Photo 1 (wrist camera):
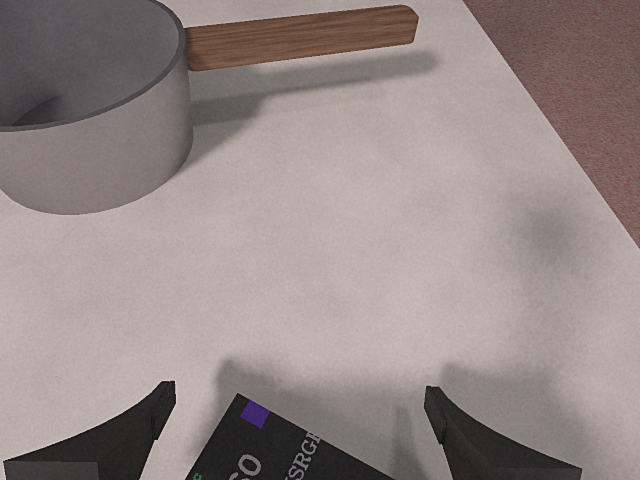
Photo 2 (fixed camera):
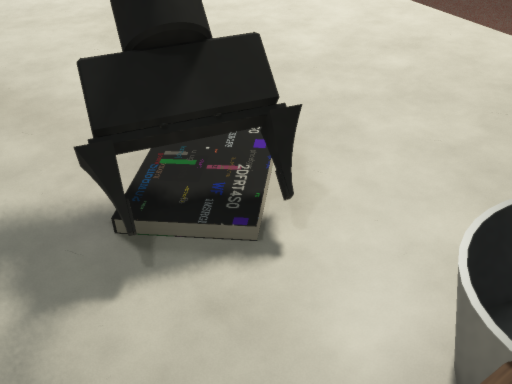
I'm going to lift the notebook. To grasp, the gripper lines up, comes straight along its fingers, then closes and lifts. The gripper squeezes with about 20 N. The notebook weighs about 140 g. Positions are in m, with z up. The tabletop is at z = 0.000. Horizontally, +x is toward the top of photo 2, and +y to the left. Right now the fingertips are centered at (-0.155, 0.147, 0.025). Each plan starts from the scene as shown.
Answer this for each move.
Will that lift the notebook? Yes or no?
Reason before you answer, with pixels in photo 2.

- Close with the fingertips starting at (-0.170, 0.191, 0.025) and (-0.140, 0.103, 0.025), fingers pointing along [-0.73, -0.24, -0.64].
Open fingertips: (136, 233) and (285, 198)
Their height above the table: 0.025 m
Way in: clear.
Between the pads: nothing. They close 0.011 m to the side of it.
Answer: No

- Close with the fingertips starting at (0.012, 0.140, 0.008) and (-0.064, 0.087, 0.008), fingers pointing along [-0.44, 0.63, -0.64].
Open fingertips: (235, 114) and (302, 158)
Their height above the table: 0.008 m
Way in: clear.
The fingers overlap it by 0.013 m from their tips.
They meet a corner or a slope.
That's too steep for friction to hold.
Answer: No
